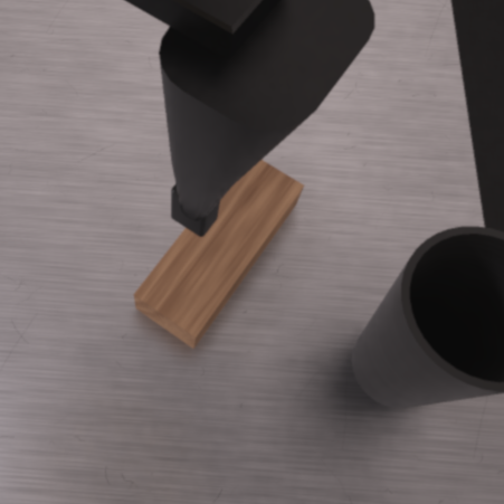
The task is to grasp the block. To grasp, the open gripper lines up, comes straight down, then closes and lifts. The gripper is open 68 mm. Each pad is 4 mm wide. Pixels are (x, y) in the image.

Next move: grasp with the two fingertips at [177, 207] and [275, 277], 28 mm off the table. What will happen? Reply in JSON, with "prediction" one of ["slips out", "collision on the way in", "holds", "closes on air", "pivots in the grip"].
{"prediction": "closes on air"}
